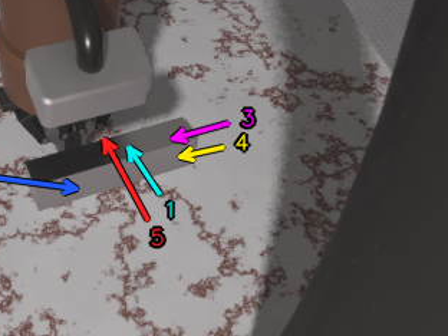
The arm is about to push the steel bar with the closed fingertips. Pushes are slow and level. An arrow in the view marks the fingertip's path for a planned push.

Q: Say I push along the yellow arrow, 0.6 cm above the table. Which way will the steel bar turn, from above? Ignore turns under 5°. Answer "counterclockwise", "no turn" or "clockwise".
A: no turn
